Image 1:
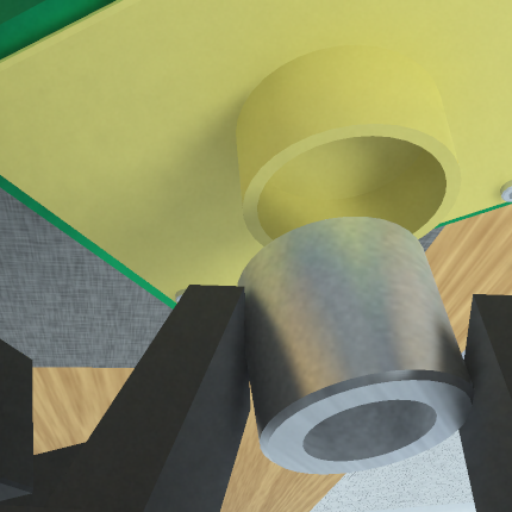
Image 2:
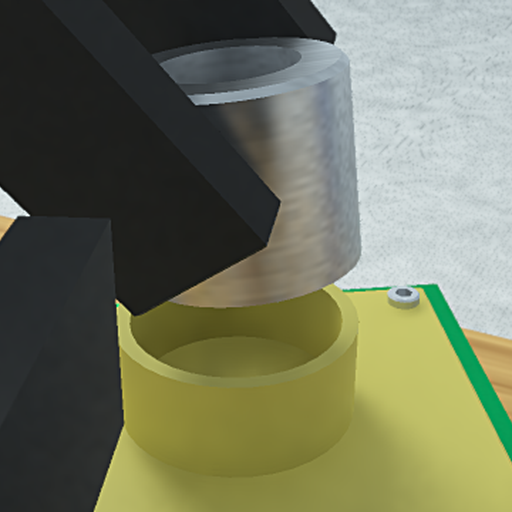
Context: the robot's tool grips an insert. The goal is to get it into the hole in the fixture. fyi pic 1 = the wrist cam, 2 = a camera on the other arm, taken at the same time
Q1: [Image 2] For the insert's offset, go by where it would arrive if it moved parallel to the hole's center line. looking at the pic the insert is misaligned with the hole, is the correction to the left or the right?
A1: to the left
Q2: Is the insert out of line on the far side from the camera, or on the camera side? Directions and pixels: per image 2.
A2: On the camera side, 6.2 mm.
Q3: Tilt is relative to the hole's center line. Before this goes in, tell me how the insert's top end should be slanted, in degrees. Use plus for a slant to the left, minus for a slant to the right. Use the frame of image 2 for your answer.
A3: -6°
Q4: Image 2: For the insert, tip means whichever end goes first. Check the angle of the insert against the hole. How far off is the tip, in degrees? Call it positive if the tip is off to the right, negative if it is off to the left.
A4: +6°
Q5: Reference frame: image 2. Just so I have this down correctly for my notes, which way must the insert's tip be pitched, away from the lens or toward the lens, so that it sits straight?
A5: Away
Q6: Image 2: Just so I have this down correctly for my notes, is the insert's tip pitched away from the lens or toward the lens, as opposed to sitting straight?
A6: Toward
